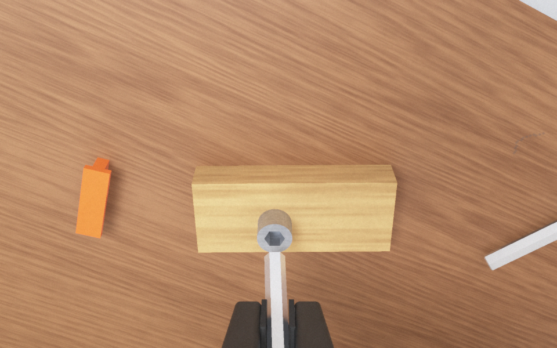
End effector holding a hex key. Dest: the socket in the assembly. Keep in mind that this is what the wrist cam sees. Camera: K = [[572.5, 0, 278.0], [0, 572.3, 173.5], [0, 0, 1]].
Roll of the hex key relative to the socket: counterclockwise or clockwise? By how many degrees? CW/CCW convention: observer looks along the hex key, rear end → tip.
0°

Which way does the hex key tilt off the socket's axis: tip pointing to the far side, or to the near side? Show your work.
If it were straight, the hex key would be seen about 38° from end-on
It's seen about 61° from end-on
Its rear end leans 61 - 38 = 23° to the far side, so its tip points to the near side
Answer: near side

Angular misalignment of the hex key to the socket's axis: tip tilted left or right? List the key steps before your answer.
Tip at (274, 255)
20 mm back along its center line: (277, 322)
If it were straight, that would be at (274, 303)
The difference has a component of 3.1 px right
At about 3.84 px/mm, that's 3.1 / 3.84 = 0.8 mm
Its rear end leans asin(0.8 / 20) = 2° that way, so its tip points left
Answer: left

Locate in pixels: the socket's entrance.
(274, 238)

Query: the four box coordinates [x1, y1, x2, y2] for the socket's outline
[264, 231, 284, 246]

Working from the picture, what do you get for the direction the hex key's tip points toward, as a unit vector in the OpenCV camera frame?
[-0.04, -0.80, 0.60]

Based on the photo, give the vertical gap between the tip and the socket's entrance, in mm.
8.0

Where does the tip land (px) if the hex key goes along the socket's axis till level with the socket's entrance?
(274, 238)
